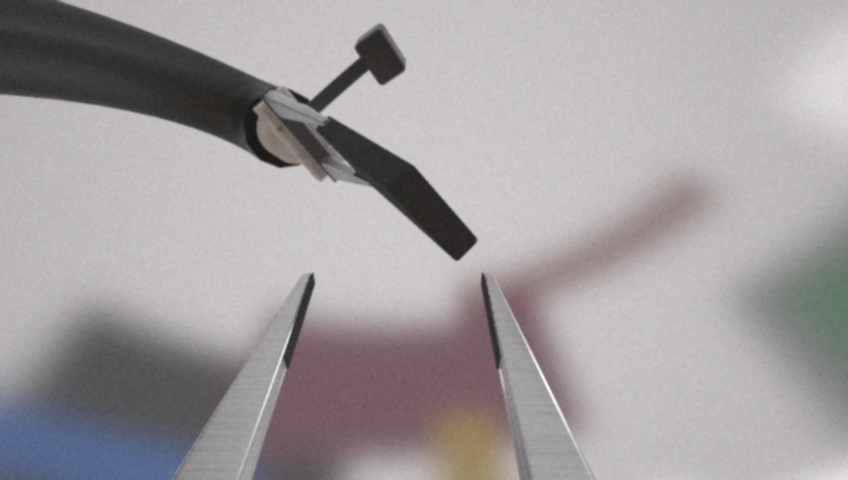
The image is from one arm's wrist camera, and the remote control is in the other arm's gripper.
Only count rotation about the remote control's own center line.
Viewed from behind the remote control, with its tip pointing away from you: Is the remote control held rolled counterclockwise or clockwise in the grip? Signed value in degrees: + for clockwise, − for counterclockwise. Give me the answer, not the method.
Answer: 5
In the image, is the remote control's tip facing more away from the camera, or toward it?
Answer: toward
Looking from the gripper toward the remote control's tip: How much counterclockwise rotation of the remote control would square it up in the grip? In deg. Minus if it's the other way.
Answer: 5
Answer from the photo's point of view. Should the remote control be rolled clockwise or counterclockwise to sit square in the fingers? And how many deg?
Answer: 5 degrees clockwise
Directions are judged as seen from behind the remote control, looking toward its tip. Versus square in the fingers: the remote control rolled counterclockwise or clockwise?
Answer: clockwise
